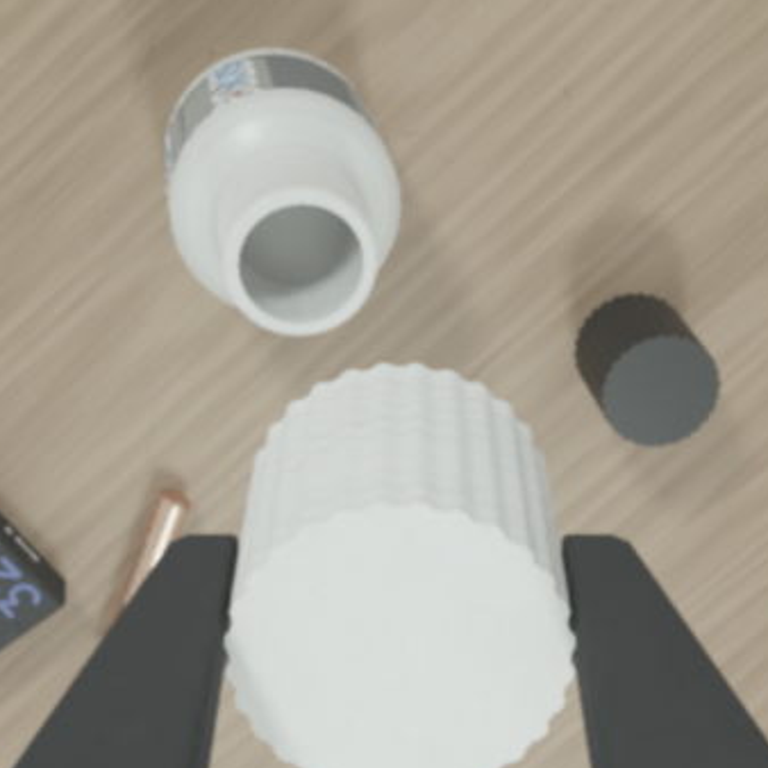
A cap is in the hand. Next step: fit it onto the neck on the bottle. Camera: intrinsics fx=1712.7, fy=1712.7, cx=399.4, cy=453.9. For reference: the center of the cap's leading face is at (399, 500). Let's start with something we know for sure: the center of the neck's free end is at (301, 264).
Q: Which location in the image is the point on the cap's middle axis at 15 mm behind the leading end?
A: (399, 587)
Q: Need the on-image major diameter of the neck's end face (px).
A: 154
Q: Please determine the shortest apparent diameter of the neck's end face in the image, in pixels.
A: 145
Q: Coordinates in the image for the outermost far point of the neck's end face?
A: (321, 333)
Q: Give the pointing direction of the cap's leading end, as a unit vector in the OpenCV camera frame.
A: [0.00, -0.45, 0.89]
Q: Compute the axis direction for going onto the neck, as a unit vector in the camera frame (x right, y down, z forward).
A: [-0.14, -0.44, 0.89]
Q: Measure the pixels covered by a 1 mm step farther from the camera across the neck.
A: 7.4
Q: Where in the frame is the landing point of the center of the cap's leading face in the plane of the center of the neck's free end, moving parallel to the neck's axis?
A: (319, 240)
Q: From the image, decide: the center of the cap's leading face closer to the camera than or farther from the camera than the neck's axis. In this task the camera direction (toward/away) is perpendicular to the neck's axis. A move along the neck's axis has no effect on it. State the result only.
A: closer
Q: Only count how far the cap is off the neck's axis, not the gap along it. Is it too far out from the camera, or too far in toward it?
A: Too far in toward the camera, 2 mm.
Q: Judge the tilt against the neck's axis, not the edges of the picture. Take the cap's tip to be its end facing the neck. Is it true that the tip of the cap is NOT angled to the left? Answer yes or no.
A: yes
